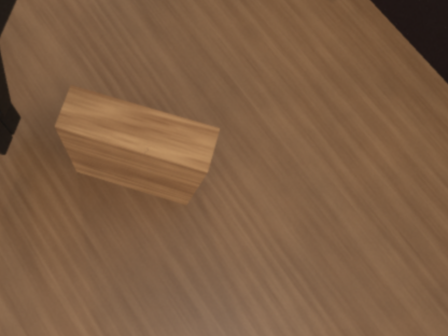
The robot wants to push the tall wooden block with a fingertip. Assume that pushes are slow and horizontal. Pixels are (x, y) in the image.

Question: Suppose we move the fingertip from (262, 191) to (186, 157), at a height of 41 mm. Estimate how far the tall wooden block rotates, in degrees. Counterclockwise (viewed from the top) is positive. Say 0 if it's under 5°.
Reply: 0
